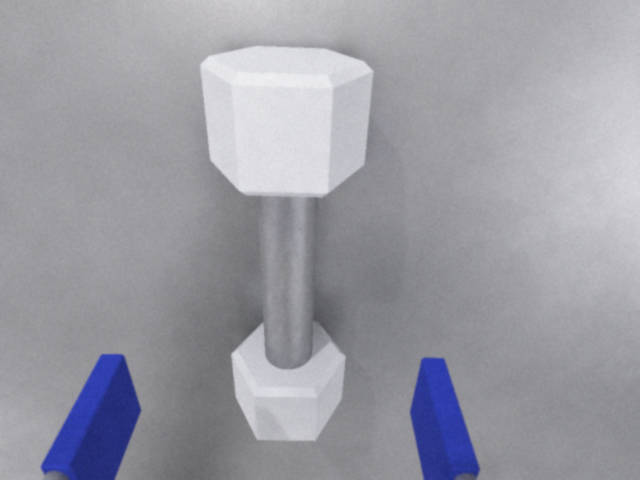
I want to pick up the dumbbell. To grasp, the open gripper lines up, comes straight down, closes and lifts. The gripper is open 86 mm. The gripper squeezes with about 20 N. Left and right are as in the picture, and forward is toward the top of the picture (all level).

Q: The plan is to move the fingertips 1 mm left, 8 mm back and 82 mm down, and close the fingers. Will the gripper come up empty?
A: No.

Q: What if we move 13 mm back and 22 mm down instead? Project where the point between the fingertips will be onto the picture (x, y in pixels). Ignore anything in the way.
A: [282, 358]

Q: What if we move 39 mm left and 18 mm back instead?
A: [159, 421]

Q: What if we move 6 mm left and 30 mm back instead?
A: [263, 442]

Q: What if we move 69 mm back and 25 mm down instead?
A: [288, 440]

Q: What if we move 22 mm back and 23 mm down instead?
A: [283, 372]

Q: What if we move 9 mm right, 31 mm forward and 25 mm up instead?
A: [301, 386]

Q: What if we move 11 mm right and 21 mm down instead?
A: [310, 335]
